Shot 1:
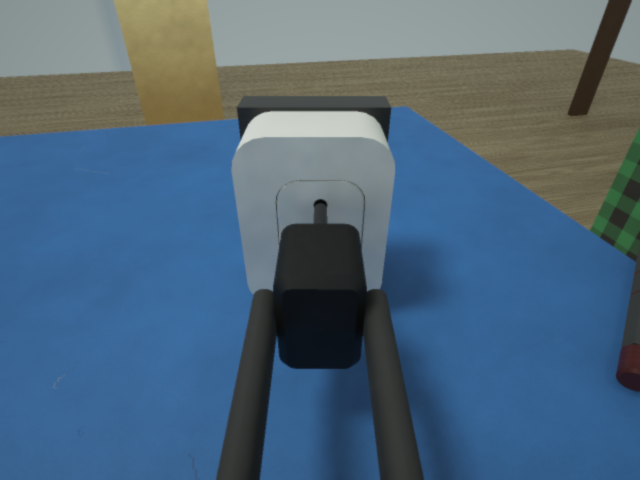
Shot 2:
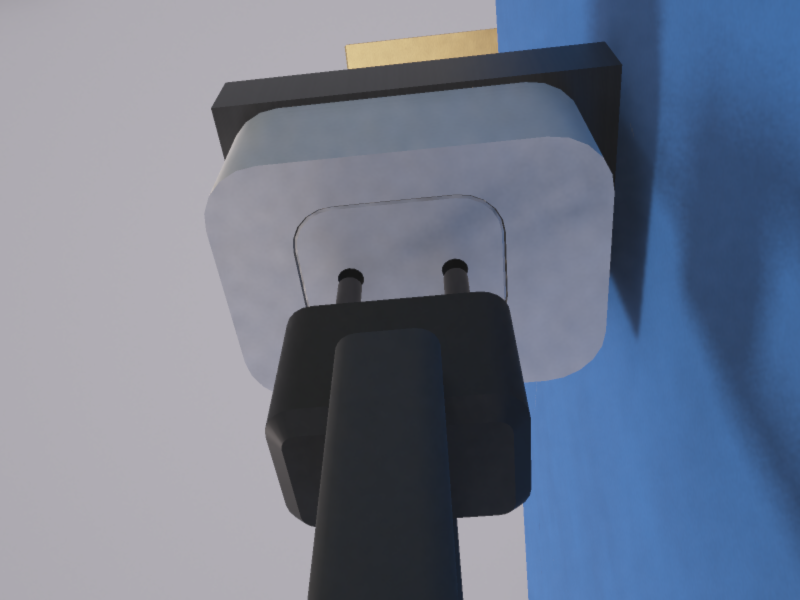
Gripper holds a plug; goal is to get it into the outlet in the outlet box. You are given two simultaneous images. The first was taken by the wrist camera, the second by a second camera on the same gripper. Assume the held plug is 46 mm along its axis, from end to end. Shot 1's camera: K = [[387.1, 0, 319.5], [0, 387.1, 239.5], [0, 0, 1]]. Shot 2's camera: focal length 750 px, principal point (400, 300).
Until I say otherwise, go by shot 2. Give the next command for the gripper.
It's lined up and straight, so push it straight in.
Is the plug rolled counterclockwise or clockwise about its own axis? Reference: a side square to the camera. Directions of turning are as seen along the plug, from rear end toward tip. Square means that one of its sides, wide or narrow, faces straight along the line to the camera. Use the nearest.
Counterclockwise
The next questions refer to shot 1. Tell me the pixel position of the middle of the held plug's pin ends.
(320, 232)
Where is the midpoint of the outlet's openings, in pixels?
(320, 228)
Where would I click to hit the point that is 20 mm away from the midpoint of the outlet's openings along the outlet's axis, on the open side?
(320, 264)
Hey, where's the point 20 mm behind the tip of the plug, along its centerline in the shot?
(320, 268)
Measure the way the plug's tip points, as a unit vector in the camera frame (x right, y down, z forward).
[0.00, -0.57, 0.82]
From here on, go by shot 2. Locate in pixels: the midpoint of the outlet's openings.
(402, 274)
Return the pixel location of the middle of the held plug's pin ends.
(402, 281)
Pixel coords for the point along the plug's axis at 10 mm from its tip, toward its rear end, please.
(402, 314)
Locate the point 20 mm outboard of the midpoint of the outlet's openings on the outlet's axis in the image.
(402, 343)
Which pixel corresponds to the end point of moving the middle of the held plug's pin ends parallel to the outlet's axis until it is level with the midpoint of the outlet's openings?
(402, 274)
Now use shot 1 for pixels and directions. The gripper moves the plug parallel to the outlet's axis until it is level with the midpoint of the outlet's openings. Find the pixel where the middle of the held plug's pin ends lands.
(320, 228)
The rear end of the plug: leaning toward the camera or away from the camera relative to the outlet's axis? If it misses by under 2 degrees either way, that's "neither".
neither
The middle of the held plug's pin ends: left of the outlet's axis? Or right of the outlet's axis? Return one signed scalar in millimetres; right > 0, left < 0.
0.0
